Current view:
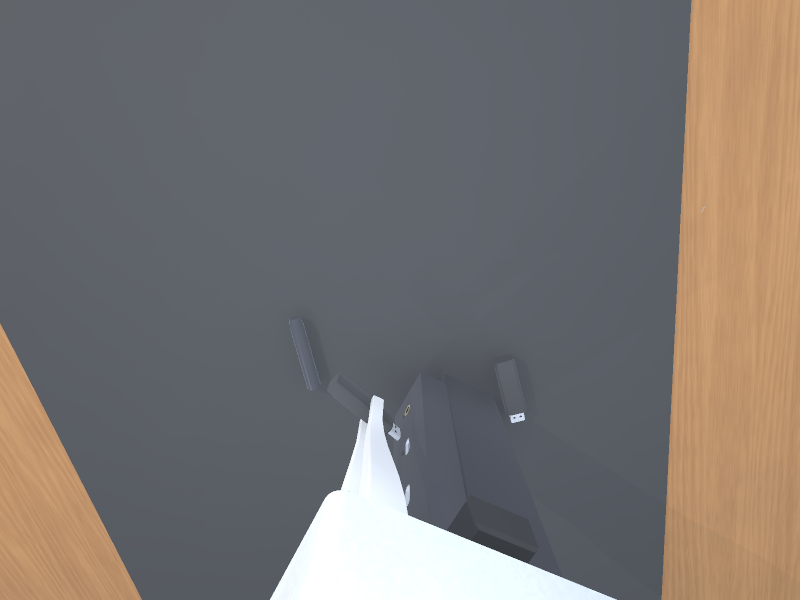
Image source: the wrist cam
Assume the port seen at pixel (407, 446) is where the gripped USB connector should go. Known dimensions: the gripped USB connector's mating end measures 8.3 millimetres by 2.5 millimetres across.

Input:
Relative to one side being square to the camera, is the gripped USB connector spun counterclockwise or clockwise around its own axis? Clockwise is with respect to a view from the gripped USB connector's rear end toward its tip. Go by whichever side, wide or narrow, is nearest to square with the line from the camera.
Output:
Clockwise
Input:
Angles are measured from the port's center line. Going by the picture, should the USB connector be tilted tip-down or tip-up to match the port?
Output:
tip-up
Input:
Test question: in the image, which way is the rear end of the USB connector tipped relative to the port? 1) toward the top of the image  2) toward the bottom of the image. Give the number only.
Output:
1
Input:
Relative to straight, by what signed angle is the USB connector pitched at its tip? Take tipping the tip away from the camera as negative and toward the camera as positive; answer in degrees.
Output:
-10°
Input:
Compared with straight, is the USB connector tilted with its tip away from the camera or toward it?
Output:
It's tilted with its tip away from the camera.
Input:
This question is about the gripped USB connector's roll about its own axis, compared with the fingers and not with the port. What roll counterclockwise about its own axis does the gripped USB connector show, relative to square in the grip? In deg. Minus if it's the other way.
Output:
0
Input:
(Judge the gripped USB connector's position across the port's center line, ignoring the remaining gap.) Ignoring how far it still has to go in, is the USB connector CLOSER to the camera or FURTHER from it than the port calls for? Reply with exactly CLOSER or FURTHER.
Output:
FURTHER
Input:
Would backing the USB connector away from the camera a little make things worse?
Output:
Yes
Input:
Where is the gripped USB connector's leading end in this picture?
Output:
(398, 434)
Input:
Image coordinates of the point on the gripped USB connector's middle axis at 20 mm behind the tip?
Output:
(367, 409)
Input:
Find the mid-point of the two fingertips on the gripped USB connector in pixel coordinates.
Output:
(372, 408)
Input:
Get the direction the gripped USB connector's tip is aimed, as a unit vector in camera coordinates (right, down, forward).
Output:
[0.73, 0.66, 0.20]
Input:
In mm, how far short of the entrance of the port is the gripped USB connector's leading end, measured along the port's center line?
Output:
3 mm
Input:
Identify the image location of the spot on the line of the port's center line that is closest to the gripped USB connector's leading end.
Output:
(401, 443)
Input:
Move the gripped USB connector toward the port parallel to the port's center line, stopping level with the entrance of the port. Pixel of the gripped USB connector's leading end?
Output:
(404, 437)
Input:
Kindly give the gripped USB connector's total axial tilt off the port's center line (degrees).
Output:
17
